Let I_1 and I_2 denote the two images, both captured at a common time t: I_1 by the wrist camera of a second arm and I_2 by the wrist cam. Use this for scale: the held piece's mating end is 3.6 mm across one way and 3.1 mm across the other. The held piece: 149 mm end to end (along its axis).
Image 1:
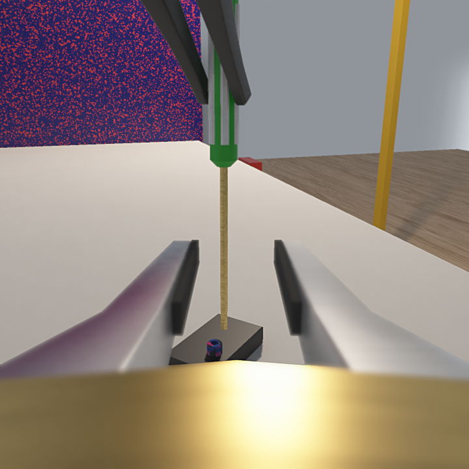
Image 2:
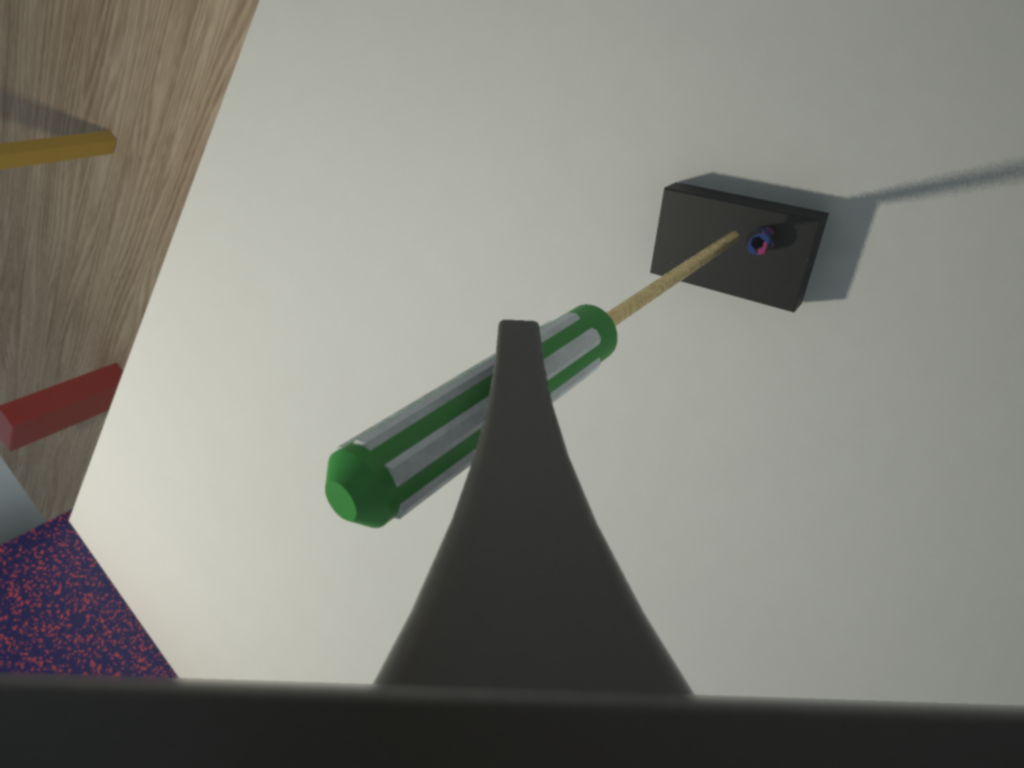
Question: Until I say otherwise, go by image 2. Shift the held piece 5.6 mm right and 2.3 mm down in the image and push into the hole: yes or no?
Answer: Yes. It's already straight, so go ahead.

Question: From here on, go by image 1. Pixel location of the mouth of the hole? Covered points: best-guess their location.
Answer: x=214, y=342

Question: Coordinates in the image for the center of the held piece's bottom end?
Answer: x=224, y=328

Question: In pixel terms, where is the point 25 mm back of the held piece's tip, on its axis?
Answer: x=224, y=281

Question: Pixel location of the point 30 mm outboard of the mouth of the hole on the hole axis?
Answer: x=213, y=286

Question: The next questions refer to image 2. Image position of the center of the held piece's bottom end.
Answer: x=733, y=236

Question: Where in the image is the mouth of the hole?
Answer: x=757, y=242

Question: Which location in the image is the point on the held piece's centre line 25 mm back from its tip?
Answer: x=700, y=258

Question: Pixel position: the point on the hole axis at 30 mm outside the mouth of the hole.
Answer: x=722, y=270

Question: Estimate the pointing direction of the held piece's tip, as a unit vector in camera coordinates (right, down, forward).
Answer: [0.59, -0.39, 0.71]

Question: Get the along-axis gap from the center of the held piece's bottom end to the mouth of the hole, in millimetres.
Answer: 5.4

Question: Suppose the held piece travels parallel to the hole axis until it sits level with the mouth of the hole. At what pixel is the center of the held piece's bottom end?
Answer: x=739, y=232

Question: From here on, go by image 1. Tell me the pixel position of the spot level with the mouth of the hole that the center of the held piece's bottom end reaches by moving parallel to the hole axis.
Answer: x=224, y=338
